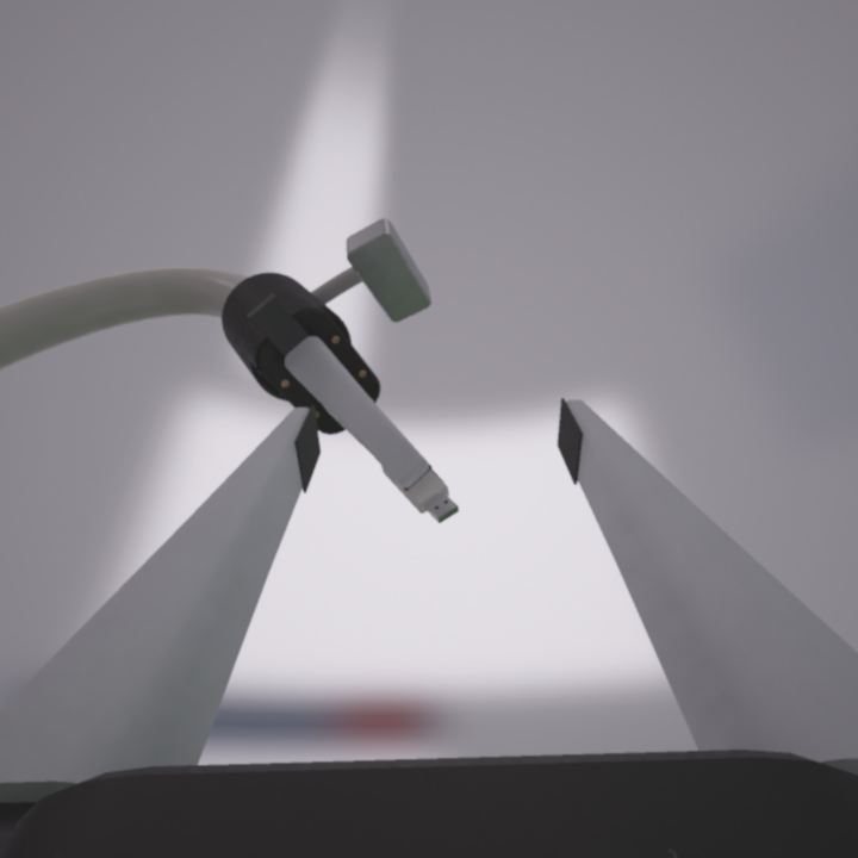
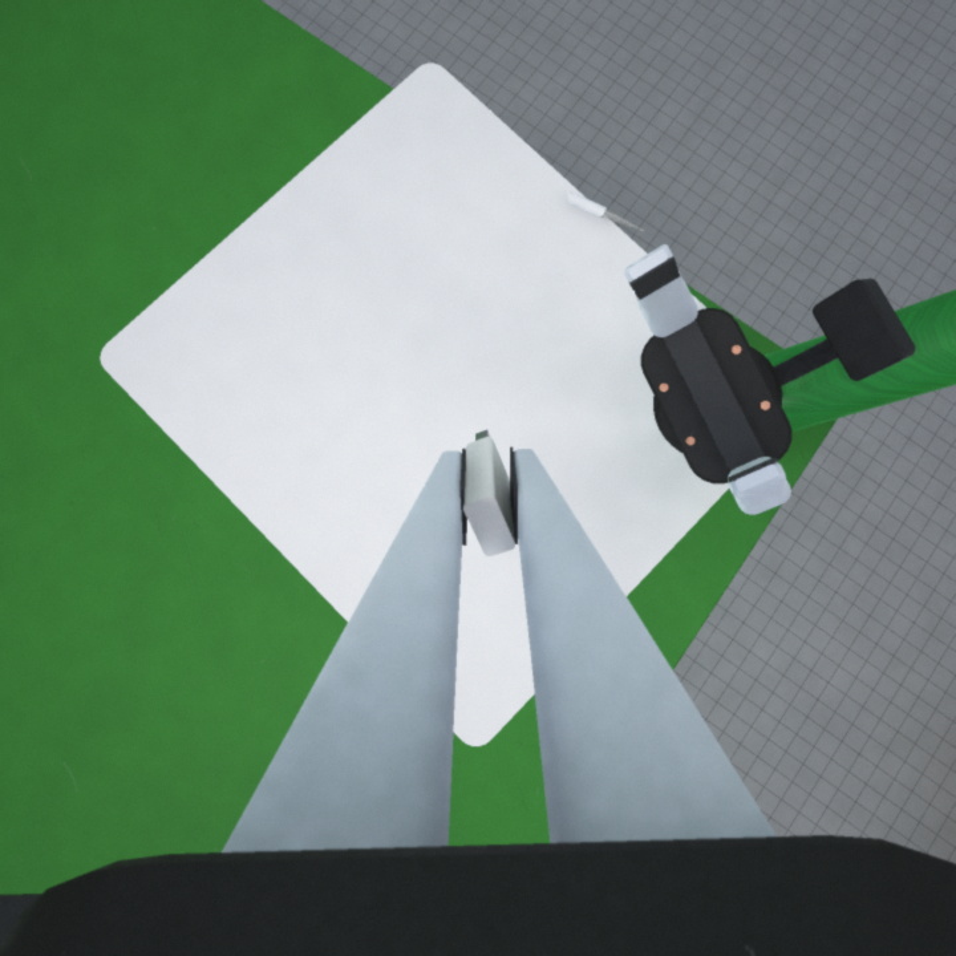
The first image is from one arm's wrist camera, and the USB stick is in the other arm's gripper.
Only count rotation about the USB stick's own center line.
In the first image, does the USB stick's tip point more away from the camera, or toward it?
toward

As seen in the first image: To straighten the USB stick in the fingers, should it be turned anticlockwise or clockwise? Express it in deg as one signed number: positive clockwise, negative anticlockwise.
-19

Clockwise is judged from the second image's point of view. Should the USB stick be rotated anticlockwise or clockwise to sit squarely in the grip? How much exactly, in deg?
19 degrees clockwise
